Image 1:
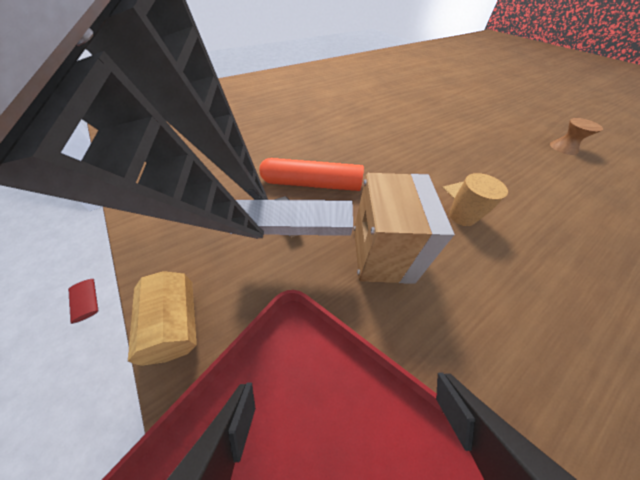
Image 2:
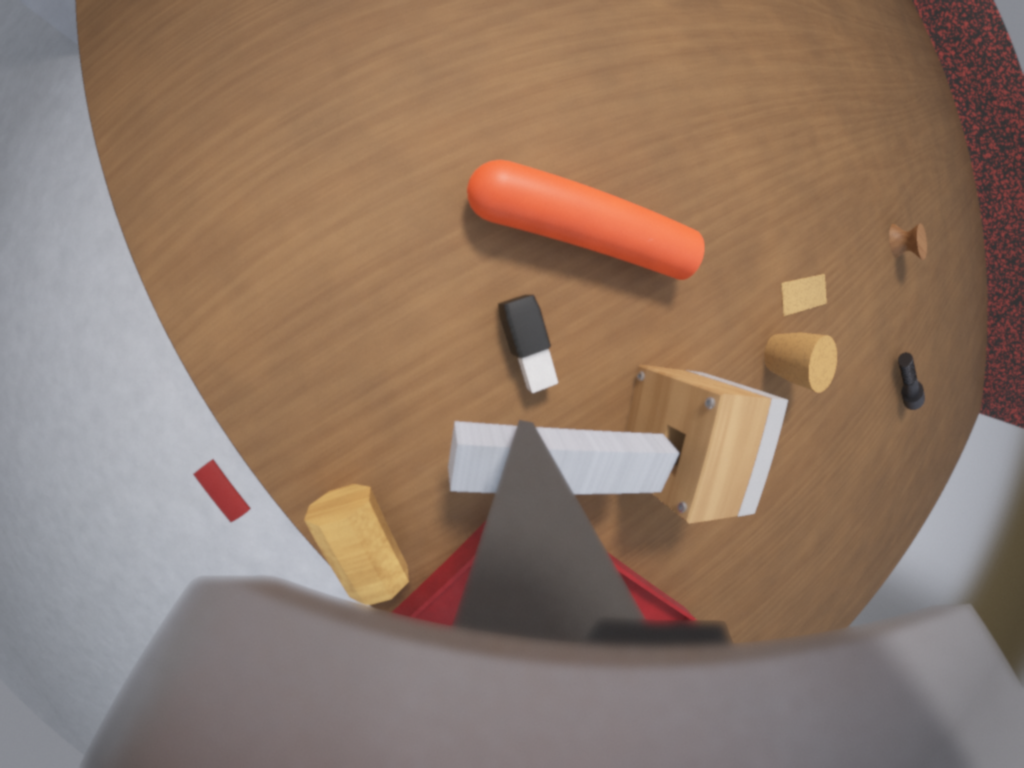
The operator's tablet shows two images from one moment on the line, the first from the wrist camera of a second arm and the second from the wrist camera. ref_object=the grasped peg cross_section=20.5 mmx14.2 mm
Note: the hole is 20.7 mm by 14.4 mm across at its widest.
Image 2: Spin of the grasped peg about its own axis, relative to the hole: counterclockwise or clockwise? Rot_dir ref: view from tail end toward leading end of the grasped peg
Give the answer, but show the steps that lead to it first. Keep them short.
Across its leading end, its midline runs from (653, 481) to (670, 443)
Matched to the hole, that would run from (656, 484) to (667, 440)
So it's rolled about 14° clockwise
=> clockwise
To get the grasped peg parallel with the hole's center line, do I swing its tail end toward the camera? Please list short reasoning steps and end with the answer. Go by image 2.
If it were straight, the grasped peg would be seen about 52° from end-on
It's seen about 54° from end-on
Its tail end leans 54 - 52 = 2° away from the camera, so its leading end points toward the camera
=> yes
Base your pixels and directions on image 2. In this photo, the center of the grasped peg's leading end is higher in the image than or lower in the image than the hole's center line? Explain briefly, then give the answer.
Leading end at (662, 463), hole at (671, 450)
Gap along the axis ≈ 11.9 mm
Pushed straight in, it lands at (682, 462)
Its miss has a component of 12.2 px down in the image
Scale that way ≈ 2.2 px/mm
Offset = 12.2 / 2.2 = 5.5 mm
=> lower
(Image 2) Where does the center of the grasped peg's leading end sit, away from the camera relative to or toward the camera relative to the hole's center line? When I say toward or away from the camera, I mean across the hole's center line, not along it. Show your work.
Image 2: leading end at (662, 463), hole at (671, 450)
Image 1: leading end at (351, 218), hole at (365, 225)
Let g be the gap along the axis, d the offset away from image 2's camera, and s the offset downward in image 2
s ≈ 5.6 mm
In image 2 it looks 3.9 mm out along the axis: 0.77 g + 0.64 d - 0.01 s = 3.9
In image 1 it looks -4.7 mm across the axis (down is positive): 0.89 d + 0.46 s = -4.7
Solving: g = 11.9 mm, d = -8.2 mm
=> toward
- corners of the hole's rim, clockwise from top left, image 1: (365, 209), (368, 230), (364, 242), (362, 221)
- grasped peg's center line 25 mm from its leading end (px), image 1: (316, 218)
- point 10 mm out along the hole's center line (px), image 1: (351, 225)
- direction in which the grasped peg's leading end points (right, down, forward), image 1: [1.00, 0.01, -0.02]
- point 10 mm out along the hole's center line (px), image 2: (654, 450)
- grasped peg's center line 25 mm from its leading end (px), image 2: (612, 462)
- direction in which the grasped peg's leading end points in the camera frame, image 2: [0.96, 0.09, 0.25]
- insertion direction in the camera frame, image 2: [0.95, 0.08, 0.29]
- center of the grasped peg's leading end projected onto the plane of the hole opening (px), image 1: (367, 219)
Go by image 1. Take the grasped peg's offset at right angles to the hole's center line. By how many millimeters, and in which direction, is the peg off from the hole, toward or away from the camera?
8.6 mm toward the camera
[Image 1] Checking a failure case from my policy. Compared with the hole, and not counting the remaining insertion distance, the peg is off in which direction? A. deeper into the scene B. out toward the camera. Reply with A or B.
B
